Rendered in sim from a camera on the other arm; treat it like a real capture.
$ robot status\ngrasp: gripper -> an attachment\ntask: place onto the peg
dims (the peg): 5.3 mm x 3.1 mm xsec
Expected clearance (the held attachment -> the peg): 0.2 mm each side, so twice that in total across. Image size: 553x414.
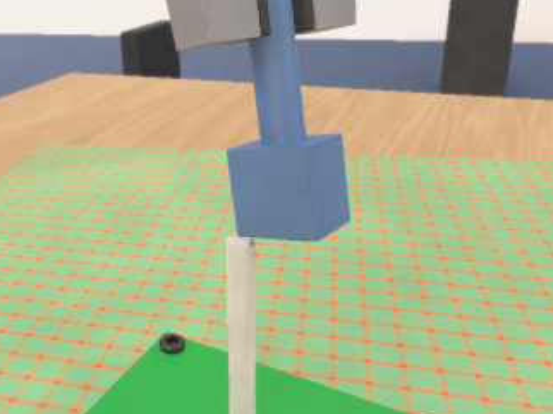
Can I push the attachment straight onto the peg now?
No. Swing the attachment's top 7° to the right and 12° toward the viewer, pivoting on its leading end. Twist it 7° anticlockwise, as seen from its top. Shift the attachment 9 mm to the left and 3 mm away from the viewer. Then push it straight on.
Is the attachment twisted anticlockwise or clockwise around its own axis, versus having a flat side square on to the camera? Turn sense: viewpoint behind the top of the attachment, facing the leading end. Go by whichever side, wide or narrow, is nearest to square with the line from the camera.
Clockwise
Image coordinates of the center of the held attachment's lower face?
(293, 228)
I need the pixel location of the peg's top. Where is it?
(240, 237)
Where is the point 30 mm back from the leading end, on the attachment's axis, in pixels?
(273, 51)
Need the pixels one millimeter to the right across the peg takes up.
5.6
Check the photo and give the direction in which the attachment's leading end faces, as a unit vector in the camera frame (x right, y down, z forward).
[0.15, 0.98, 0.14]
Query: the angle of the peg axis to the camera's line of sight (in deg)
63°
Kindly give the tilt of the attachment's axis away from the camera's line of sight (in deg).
75°
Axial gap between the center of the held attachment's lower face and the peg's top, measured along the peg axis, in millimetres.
3 mm
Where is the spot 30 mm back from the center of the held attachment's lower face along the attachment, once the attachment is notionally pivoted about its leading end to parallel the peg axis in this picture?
(298, 52)
